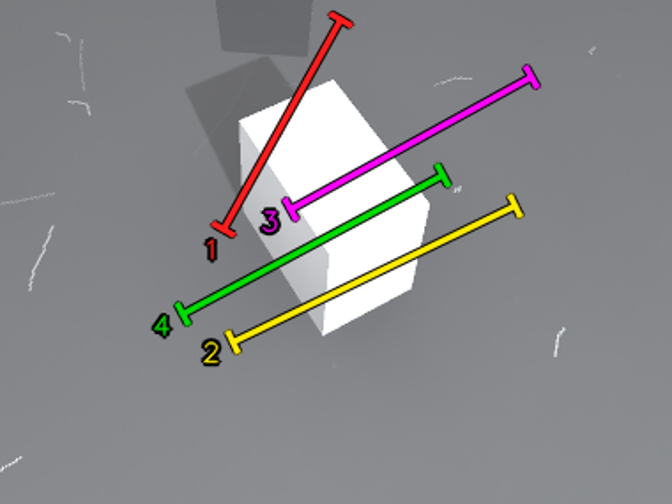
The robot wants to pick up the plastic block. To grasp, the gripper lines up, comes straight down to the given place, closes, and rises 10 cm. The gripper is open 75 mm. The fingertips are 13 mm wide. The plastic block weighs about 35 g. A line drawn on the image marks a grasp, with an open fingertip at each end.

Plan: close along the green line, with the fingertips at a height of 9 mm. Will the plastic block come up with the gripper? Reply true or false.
true
